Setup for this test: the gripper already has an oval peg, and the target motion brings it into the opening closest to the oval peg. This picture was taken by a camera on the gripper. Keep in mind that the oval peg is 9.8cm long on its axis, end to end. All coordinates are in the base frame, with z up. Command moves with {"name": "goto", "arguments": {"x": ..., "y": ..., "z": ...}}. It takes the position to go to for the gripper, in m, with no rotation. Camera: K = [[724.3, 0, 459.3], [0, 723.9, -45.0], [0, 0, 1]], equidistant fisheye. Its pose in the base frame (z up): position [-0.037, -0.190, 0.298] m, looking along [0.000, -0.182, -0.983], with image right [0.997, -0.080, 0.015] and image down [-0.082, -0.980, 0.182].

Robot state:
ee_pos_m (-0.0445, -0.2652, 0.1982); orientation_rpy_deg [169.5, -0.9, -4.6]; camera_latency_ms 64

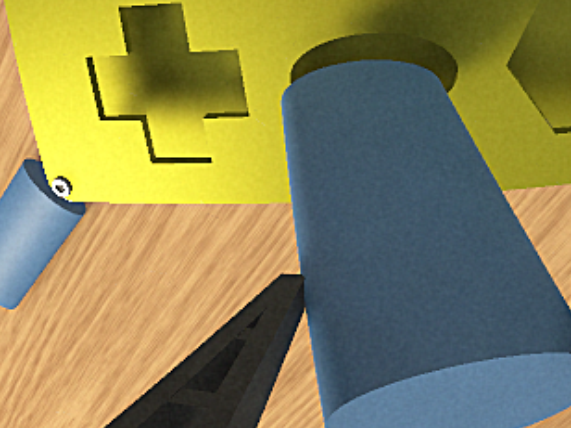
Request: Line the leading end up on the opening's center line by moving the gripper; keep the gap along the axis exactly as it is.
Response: {"name": "goto", "arguments": {"x": -0.0429, "y": -0.2643, "z": 0.1982}}
